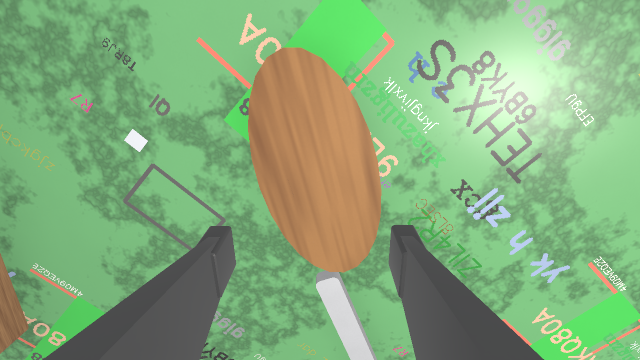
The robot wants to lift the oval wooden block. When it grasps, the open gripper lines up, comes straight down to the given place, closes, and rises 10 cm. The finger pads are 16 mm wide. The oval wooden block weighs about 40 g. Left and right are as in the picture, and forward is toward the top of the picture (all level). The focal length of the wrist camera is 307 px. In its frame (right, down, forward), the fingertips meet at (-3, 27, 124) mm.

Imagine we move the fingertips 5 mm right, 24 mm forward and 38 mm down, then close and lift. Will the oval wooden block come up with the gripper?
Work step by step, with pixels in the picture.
Open fingertips: (260, 162) and (387, 161)
Their height above the table: 8 mm
Way in: a finger hits the oval wooden block at (255, 146).
Answer: No.

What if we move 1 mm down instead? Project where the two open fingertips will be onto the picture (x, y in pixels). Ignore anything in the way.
(236, 244) and (390, 243)
